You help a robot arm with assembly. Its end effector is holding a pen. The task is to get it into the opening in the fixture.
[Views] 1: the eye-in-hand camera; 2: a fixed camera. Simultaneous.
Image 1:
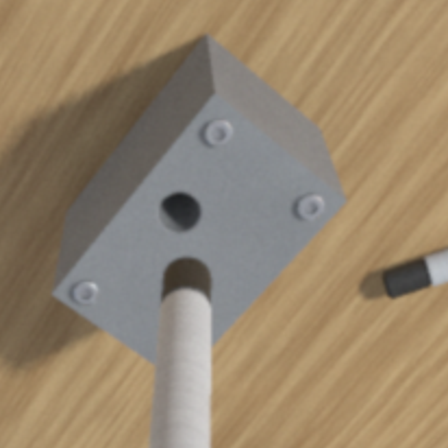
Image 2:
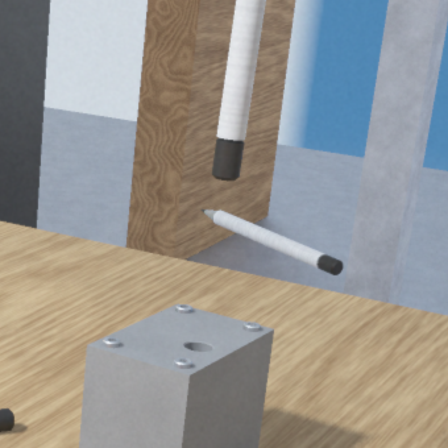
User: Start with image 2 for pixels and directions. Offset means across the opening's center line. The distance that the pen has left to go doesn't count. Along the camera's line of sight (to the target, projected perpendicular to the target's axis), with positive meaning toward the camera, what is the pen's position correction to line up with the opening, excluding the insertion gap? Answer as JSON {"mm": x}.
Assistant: {"mm": -12}
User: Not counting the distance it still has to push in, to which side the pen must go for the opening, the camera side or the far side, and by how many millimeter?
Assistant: To the far side, 12 mm.
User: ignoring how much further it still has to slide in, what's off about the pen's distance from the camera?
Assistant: it's too close
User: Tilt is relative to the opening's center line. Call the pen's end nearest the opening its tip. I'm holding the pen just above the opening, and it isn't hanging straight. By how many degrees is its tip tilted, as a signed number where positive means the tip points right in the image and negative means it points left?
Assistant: -2°
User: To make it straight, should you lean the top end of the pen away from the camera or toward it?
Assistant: toward
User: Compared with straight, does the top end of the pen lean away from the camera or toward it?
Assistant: away
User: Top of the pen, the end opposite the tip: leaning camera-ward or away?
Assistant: Away
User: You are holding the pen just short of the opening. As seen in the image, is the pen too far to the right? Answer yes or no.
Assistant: Yes
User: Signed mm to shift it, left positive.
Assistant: 2 mm
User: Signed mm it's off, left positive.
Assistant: -2 mm
